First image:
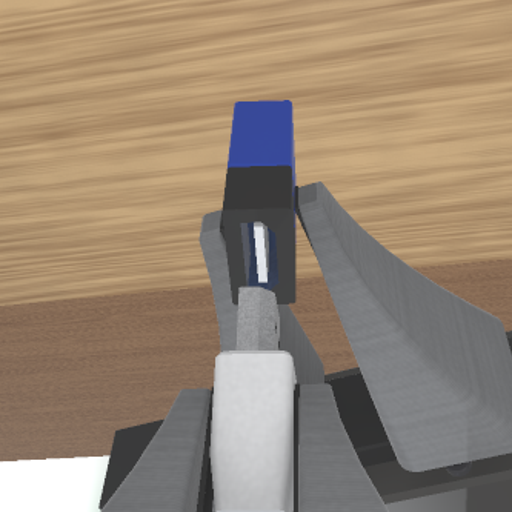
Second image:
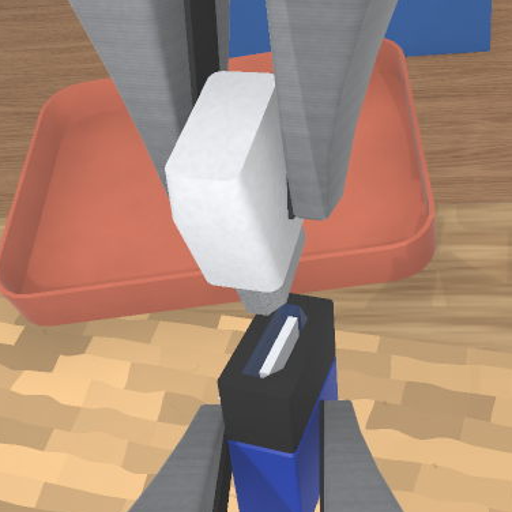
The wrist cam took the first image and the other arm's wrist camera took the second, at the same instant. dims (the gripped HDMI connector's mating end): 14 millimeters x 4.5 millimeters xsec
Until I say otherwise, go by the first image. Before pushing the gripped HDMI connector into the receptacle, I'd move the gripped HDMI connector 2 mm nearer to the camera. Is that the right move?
Not yet. That move goes the wrong way. Tilt the gripped HDMI connector's rear end 21.3 degrees nearer to the camera, pivoting on its tip. Move the gripped HDMI connector 2 mm further from the camera. Then guide it straight in.
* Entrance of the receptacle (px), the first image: (260, 259)
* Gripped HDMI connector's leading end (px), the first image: (261, 306)
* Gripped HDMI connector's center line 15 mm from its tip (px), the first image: (258, 418)
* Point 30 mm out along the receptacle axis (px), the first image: (251, 435)
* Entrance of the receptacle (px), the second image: (278, 339)
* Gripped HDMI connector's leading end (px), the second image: (280, 268)
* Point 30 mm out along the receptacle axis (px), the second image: (258, 138)
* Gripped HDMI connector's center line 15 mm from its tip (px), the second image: (251, 195)
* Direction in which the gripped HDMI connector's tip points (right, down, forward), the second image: [0.17, 0.62, 0.77]
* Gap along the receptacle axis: 11 mm
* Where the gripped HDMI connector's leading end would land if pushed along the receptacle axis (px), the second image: (286, 332)
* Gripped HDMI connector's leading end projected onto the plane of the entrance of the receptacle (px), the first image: (263, 251)
